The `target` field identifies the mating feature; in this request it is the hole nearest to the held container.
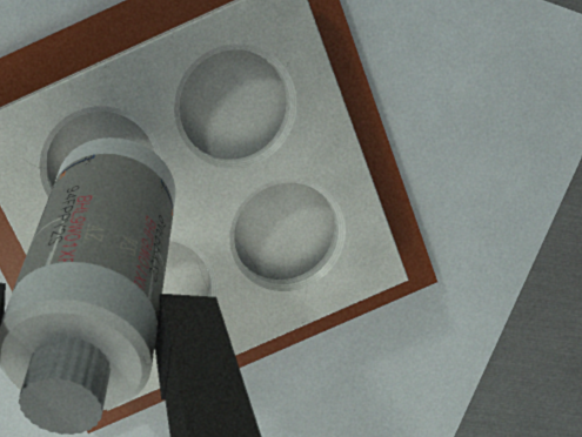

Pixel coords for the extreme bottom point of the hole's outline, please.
(102, 221)

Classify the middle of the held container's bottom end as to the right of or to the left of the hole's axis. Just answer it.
right

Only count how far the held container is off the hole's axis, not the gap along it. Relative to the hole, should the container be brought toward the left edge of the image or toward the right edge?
It should be brought toward the left edge.

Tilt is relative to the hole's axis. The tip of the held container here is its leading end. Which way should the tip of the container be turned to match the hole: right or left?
Left

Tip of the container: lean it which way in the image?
Left

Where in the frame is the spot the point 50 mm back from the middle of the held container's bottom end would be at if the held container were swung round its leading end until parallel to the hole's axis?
(122, 231)

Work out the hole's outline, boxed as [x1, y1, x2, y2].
[45, 112, 157, 221]

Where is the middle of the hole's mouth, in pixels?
(101, 168)

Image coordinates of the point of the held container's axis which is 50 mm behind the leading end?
(88, 296)

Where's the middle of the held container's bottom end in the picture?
(117, 186)

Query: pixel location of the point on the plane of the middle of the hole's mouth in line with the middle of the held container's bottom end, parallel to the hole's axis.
(114, 167)

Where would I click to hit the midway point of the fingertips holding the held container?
(81, 313)

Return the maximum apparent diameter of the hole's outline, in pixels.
112 px

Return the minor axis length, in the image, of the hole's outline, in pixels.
109 px

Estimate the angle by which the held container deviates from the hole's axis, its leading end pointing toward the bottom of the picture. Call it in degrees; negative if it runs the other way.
-21

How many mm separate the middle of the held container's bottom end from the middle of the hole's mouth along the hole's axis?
Unclear when looking along the axis: roughly 26 to 53 mm. A look from the side would settle it.

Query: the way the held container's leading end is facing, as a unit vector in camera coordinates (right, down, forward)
[0.10, -0.59, 0.80]

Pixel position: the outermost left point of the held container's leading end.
(65, 182)

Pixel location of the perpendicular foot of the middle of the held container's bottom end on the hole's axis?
(102, 186)
